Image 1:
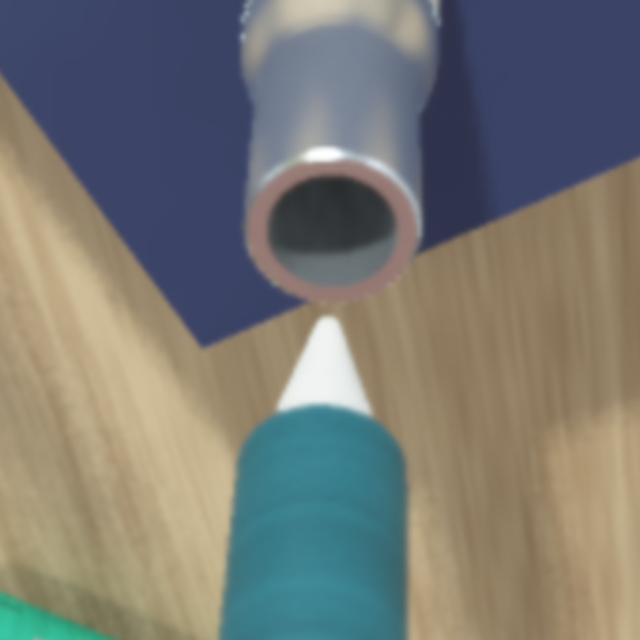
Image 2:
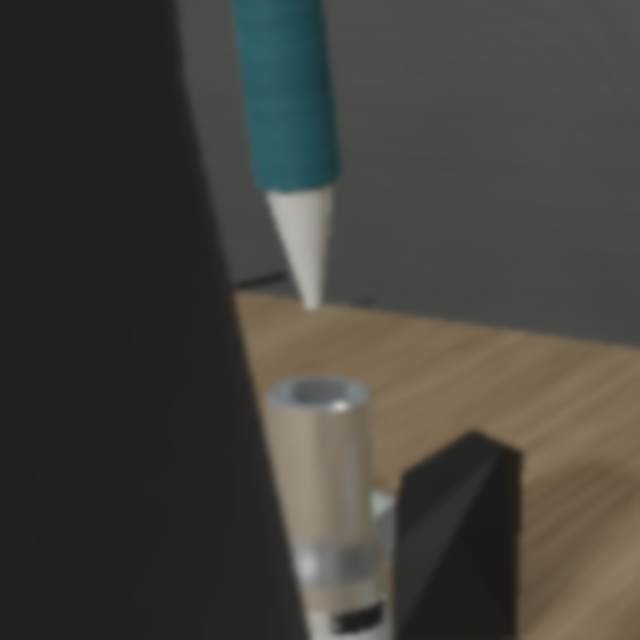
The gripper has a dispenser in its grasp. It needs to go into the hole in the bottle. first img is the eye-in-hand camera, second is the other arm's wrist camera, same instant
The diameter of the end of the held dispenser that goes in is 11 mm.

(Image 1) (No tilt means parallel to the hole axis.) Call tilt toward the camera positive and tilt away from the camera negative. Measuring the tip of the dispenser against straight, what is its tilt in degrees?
-6°
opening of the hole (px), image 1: (332, 232)
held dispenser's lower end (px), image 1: (328, 328)
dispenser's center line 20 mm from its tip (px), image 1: (322, 457)
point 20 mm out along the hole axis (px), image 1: (326, 366)
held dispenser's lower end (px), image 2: (313, 306)
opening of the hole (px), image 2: (317, 391)
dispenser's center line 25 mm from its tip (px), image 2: (296, 161)
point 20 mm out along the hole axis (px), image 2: (312, 275)
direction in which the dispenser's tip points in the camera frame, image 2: [0.16, 0.94, 0.29]
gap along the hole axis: 14.6 mm
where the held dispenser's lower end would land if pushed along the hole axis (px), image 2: (317, 391)
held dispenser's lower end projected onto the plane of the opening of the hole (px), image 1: (332, 232)
